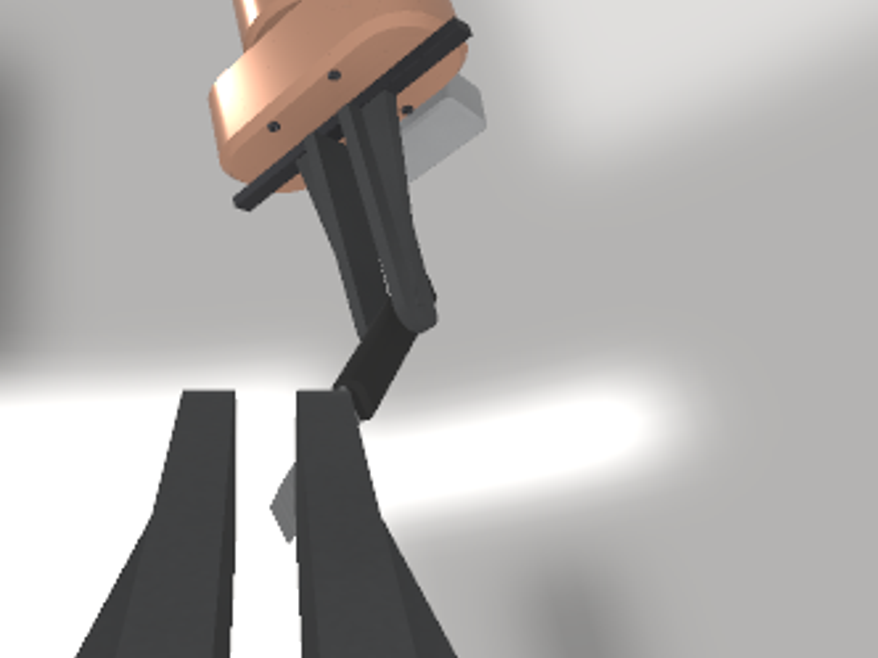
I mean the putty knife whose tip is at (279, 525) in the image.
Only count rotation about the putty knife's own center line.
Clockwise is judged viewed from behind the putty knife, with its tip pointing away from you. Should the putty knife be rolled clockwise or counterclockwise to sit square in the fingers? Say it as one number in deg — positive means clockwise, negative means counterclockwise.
19.5
